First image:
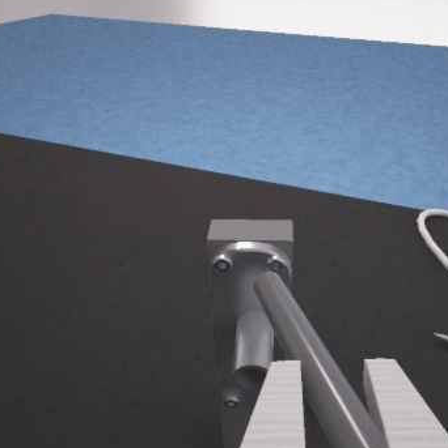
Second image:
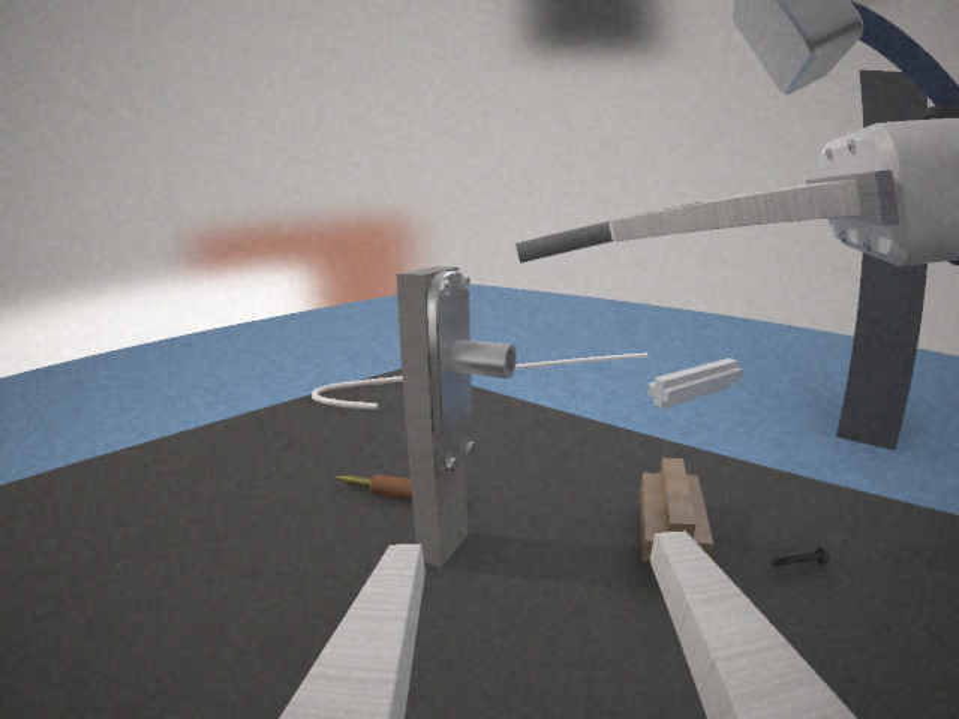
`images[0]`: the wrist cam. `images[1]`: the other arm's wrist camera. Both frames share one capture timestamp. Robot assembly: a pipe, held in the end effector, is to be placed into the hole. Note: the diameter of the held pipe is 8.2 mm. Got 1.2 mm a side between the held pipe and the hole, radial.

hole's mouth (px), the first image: [252, 378]
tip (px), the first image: [267, 284]
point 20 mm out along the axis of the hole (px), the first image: [248, 437]
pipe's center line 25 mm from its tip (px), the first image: [296, 335]
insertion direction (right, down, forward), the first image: [0.00, -0.51, 0.86]
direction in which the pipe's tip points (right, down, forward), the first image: [-0.28, -0.27, 0.92]
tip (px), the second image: [518, 253]
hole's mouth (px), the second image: [510, 361]
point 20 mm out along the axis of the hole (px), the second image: [558, 366]
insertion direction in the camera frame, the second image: [-0.91, -0.09, 0.40]
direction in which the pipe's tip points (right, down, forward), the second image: [-0.96, 0.22, 0.20]
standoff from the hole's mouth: 0.0017 m
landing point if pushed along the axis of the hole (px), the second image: [514, 253]
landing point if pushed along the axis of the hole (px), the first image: [267, 280]
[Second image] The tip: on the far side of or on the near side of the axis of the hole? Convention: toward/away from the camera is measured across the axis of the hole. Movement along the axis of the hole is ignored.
near side
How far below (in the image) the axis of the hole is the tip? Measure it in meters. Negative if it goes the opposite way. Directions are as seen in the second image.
-0.0429
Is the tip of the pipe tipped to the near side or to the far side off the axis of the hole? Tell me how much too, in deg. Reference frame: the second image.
14° to the near side
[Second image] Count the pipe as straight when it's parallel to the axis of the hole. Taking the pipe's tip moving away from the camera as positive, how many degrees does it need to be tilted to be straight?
14°
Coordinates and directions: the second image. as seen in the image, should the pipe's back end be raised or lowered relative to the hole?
it should be lowered.
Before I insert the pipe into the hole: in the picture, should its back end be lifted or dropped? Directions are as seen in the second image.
Dropped
